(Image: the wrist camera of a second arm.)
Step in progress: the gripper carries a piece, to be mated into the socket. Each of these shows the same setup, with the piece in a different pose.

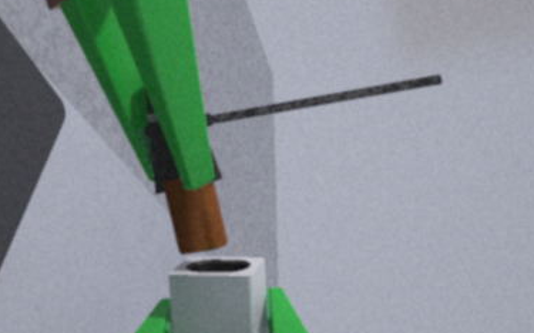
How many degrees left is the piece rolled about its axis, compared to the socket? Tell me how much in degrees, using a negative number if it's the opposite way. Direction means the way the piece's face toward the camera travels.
10
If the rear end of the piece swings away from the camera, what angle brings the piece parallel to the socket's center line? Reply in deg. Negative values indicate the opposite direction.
-3
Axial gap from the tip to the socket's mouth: 5.1 mm

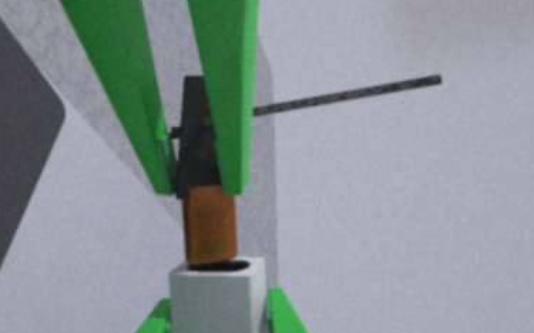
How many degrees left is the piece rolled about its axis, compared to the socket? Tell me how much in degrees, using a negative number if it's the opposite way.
-27
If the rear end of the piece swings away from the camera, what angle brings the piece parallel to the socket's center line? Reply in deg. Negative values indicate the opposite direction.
0
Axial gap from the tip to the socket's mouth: 2.1 mm

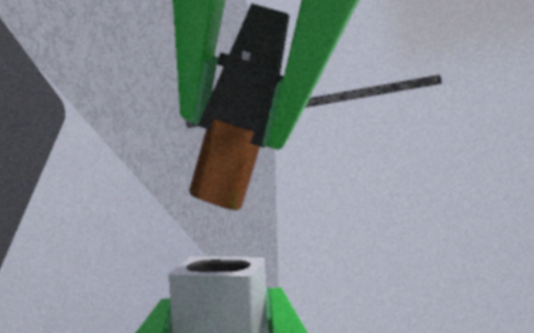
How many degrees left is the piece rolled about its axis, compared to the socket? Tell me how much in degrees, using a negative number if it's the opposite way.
0
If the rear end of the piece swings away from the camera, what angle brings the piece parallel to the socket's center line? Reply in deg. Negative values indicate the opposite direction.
8
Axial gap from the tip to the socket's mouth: 19.7 mm

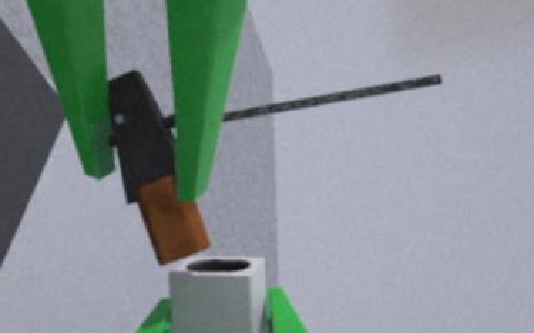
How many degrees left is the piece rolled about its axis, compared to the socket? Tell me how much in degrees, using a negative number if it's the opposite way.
-2
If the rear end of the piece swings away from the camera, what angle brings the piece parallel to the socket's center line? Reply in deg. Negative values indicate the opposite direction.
-10
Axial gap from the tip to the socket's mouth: 5.5 mm

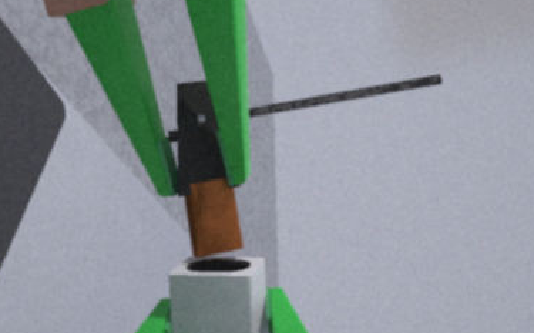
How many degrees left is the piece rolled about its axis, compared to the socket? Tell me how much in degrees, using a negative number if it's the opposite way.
-26
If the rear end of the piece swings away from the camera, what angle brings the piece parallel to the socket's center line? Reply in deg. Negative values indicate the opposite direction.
-9
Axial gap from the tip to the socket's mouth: 2.1 mm

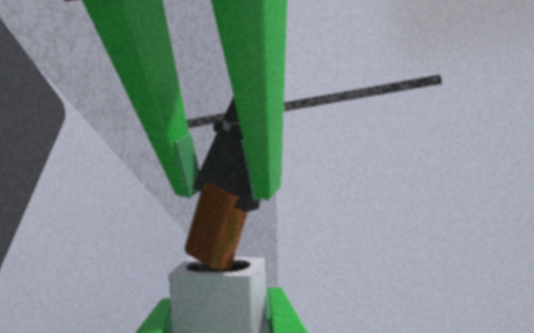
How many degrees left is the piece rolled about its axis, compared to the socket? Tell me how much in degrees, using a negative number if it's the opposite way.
15
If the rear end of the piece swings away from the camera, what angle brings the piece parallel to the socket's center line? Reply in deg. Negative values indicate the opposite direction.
8
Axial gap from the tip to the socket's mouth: 2.6 mm

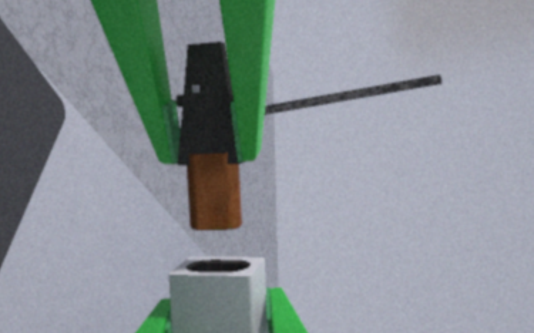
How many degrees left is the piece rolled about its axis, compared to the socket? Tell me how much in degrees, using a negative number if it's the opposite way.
0
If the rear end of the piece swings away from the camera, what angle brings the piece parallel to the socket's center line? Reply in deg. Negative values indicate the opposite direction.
0
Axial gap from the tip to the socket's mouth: 10.9 mm

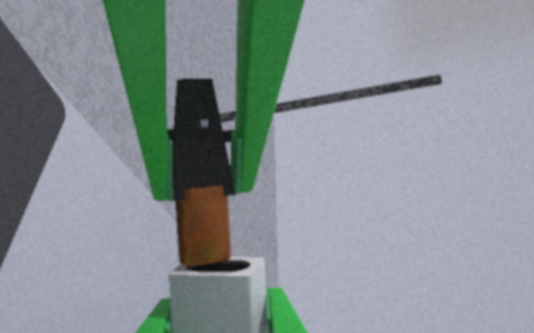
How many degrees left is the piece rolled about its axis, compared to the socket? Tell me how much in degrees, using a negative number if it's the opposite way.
-31
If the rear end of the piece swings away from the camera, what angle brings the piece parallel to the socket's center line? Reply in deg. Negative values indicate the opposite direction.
-2
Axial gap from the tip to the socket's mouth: 1.5 mm
